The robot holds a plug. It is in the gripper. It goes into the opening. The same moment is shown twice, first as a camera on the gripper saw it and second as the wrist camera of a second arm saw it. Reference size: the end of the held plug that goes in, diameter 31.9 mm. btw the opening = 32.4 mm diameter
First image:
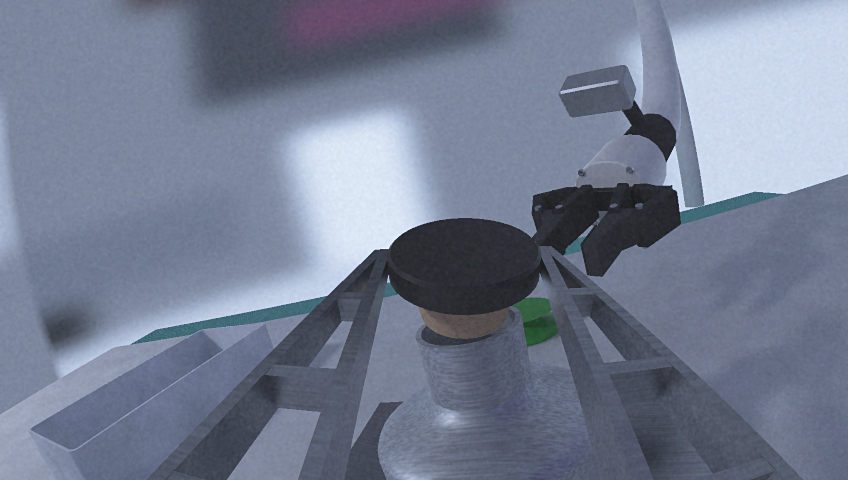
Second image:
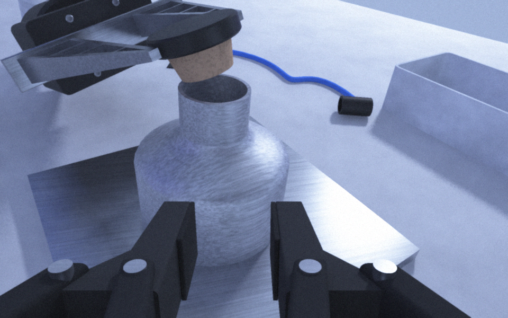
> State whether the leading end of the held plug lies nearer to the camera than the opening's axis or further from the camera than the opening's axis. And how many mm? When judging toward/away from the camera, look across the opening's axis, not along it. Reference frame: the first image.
6.1 mm nearer
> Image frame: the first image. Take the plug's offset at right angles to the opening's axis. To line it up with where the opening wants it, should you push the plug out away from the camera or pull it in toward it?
Push out
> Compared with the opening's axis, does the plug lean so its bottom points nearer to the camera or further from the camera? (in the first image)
Further
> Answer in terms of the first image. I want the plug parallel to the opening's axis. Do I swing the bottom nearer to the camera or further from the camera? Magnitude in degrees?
18° nearer
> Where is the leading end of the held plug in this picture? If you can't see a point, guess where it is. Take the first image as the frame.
(464, 311)
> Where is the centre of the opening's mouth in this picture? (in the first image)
(467, 324)
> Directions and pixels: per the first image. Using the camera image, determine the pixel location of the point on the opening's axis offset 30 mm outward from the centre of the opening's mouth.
(448, 237)
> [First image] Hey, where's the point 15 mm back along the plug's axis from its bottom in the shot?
(464, 270)
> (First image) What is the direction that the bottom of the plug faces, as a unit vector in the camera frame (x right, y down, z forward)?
[0.04, 0.90, 0.43]
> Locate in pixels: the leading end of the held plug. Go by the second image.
(207, 70)
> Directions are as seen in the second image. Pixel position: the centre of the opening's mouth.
(215, 87)
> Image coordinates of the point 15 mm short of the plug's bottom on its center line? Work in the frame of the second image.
(196, 40)
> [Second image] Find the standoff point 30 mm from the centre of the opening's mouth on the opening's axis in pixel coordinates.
(216, 25)
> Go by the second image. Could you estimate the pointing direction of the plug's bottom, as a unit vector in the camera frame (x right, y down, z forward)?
[0.27, 0.82, 0.50]
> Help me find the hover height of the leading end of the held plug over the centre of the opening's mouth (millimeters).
6.7
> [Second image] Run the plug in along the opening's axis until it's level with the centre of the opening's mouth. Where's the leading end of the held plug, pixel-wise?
(207, 83)
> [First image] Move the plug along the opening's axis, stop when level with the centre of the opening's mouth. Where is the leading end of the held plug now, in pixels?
(468, 330)
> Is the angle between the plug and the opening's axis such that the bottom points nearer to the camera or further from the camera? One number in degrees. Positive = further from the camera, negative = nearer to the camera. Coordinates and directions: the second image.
-6
